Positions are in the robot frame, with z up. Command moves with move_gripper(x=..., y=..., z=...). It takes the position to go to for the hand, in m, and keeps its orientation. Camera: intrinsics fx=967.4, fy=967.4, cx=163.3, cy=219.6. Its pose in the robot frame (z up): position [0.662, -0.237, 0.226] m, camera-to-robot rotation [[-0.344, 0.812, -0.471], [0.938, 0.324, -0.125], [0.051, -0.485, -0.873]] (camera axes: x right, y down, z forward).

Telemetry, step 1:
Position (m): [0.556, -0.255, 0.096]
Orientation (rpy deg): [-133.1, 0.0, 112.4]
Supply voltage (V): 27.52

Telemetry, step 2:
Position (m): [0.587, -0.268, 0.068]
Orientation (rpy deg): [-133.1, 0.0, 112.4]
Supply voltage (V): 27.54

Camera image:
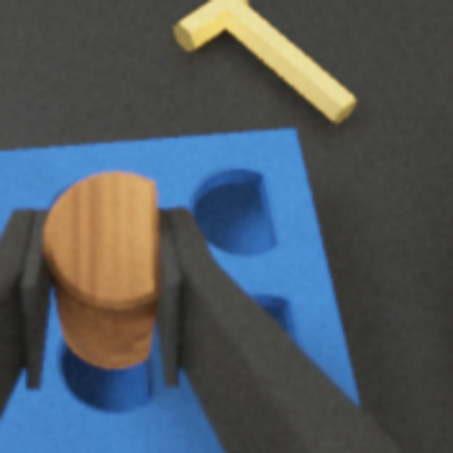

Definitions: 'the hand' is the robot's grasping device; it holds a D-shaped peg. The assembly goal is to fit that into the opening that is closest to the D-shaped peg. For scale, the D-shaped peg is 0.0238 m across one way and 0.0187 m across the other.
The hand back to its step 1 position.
move_gripper(x=0.556, y=-0.255, z=0.096)
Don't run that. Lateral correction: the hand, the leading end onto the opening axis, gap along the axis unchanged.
move_gripper(x=0.592, y=-0.266, z=0.068)
